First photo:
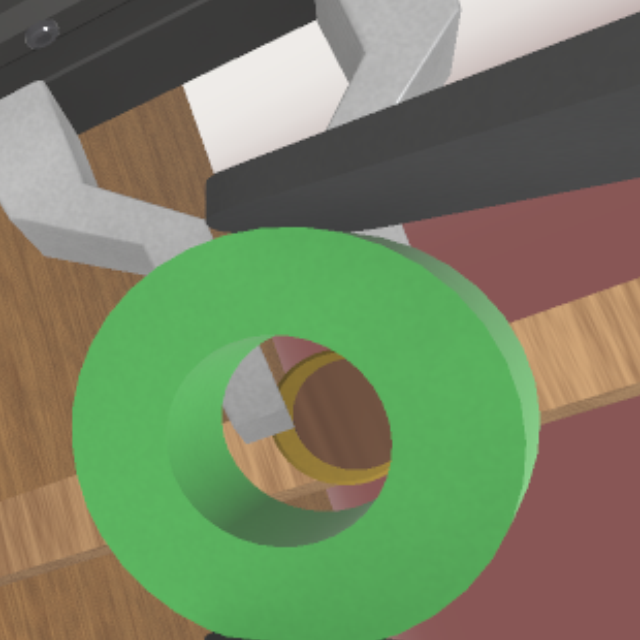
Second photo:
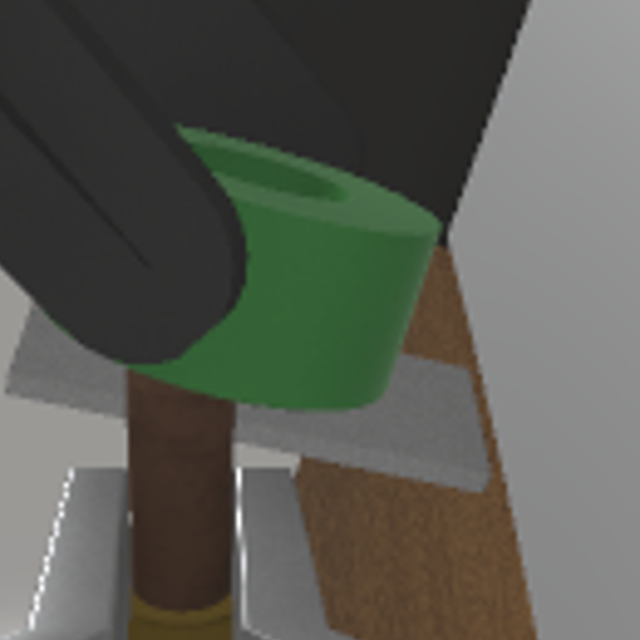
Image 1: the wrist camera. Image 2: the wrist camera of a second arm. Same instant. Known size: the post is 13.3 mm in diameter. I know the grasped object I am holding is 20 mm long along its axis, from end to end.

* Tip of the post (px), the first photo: (354, 413)
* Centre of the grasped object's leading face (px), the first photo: (317, 419)
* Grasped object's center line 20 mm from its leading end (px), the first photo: (272, 441)
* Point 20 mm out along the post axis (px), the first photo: (364, 411)
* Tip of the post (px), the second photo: (180, 373)
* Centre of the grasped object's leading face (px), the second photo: (214, 333)
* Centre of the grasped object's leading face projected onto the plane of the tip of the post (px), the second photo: (214, 376)
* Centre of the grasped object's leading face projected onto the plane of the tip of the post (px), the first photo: (316, 419)
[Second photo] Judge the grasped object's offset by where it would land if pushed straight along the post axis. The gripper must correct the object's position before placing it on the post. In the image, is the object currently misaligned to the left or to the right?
To the right
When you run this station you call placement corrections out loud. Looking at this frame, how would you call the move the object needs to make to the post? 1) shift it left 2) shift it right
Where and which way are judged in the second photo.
1
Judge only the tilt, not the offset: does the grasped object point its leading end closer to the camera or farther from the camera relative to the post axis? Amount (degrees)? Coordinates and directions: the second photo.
Closer, 2°
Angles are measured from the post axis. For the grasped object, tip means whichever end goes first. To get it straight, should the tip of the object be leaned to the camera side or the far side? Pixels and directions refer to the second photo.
Lean it 2° to the far side.
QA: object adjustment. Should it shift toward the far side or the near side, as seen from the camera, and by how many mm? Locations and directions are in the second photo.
Far side, 0.8 mm
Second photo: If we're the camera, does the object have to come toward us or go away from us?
away from us
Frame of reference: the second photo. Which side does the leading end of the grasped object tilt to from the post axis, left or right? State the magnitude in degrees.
Left, 15°
